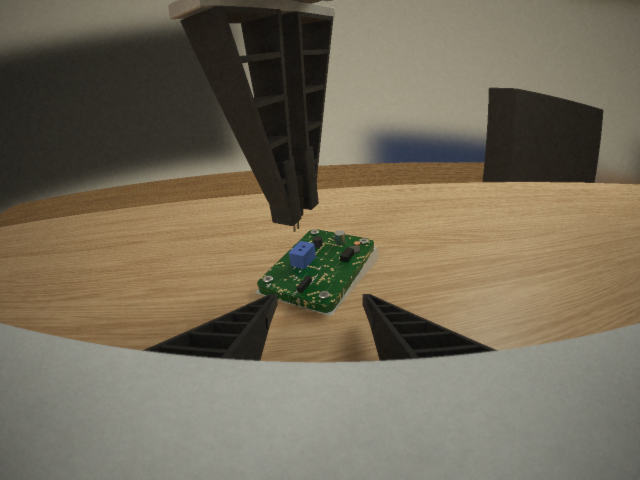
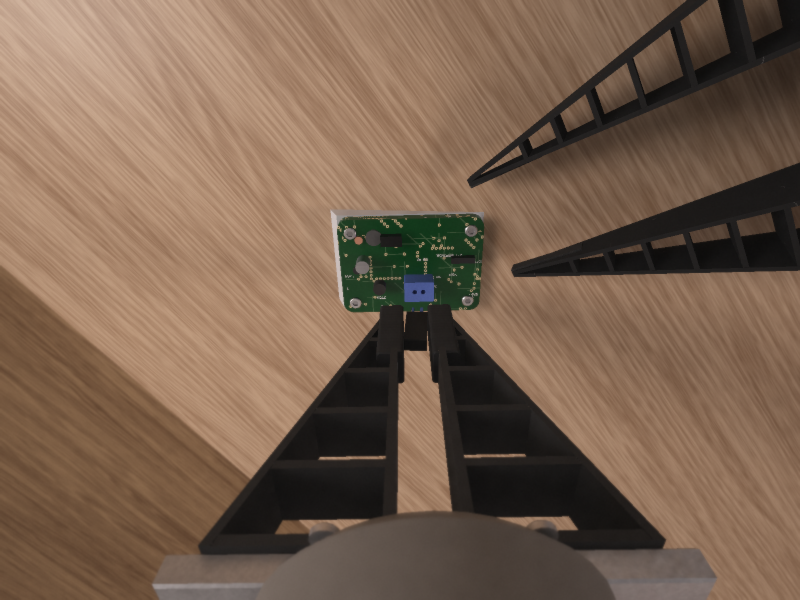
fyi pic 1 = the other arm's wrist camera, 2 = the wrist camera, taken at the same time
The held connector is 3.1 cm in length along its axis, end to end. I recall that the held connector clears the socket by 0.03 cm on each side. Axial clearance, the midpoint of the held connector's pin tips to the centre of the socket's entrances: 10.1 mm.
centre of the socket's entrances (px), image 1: (301, 248)
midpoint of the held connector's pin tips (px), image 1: (296, 230)
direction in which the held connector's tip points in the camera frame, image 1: [0.00, 0.86, 0.51]
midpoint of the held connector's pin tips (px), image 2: (417, 308)
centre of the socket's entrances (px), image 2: (419, 292)
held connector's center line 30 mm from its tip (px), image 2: (415, 344)
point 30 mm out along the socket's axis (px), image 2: (422, 329)
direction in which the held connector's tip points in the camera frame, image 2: [0.06, -0.39, 0.92]
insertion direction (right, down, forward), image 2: [0.00, -0.46, 0.89]
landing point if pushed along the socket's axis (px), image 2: (416, 297)
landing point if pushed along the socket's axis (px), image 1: (298, 246)
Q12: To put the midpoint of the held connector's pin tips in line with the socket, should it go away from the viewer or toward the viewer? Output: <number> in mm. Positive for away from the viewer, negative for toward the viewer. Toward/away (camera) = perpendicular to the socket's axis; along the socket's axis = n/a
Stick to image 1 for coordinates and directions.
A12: -2
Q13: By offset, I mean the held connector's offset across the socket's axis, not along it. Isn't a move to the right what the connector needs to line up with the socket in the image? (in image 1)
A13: Yes
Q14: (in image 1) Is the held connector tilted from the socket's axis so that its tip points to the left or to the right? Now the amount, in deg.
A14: Unclear from this view: probably between 21° left and 9° right. I'd look again from closer, or from another side.
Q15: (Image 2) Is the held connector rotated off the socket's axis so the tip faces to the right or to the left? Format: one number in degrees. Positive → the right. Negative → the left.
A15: 3
